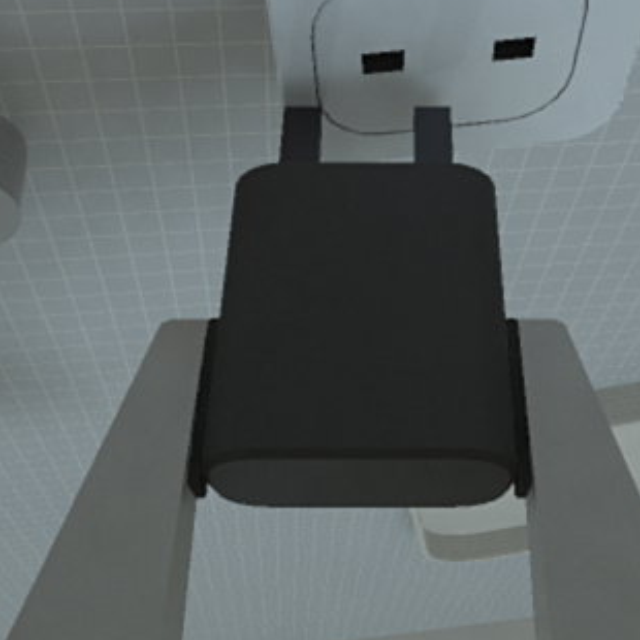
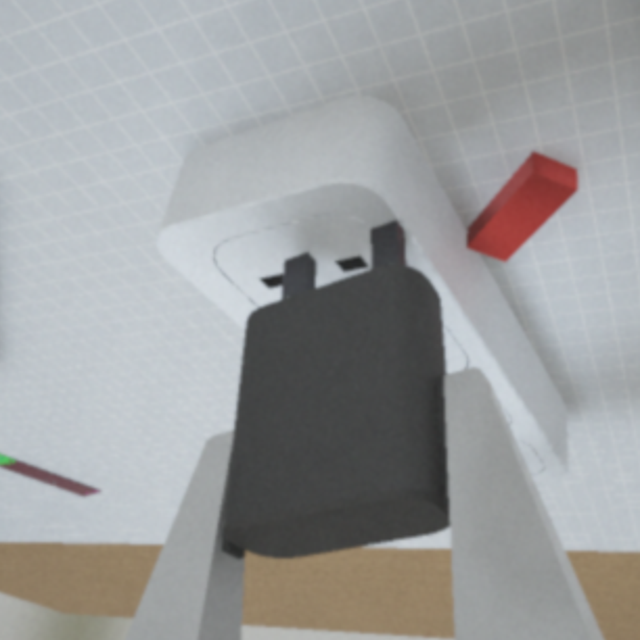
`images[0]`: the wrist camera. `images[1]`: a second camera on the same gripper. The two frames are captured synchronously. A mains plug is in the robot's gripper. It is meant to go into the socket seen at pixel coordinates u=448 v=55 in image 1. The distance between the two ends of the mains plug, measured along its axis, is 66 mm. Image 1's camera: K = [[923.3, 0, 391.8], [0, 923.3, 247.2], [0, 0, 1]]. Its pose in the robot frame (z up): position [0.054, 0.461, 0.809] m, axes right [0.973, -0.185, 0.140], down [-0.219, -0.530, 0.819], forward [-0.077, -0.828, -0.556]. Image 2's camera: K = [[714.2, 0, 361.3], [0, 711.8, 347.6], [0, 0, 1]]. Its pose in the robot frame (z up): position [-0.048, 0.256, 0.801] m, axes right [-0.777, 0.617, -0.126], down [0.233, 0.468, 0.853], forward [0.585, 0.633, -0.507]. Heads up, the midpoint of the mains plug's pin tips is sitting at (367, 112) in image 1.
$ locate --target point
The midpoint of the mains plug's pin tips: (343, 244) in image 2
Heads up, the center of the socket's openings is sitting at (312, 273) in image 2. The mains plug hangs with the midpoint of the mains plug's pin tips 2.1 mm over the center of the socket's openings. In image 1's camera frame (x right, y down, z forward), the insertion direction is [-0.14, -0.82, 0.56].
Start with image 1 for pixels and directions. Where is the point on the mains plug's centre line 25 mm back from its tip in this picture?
(365, 231)
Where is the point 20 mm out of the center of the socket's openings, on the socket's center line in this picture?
(471, 147)
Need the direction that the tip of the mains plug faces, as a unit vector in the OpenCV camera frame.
[0.00, -0.83, 0.56]
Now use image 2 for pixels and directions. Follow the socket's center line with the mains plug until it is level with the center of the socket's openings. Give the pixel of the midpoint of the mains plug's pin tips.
(344, 237)
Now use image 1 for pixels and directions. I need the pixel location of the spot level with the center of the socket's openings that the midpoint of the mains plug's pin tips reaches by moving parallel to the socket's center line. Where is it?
(366, 103)
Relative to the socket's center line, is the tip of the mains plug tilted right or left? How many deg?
8 degrees right
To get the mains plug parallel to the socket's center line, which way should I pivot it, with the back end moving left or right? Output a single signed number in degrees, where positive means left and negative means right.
-8
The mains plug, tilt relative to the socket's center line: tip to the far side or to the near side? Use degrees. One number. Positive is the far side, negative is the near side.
1
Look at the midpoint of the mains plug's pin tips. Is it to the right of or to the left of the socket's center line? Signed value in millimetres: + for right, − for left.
-15.3
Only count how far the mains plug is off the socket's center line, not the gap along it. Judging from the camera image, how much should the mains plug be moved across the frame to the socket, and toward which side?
15.3 mm toward the right
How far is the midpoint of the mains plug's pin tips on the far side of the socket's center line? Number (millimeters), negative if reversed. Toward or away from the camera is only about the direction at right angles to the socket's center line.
7.0
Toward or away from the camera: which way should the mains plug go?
Toward the camera
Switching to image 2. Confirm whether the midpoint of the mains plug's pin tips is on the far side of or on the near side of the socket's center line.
Near side
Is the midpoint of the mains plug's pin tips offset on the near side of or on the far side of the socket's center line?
Near side
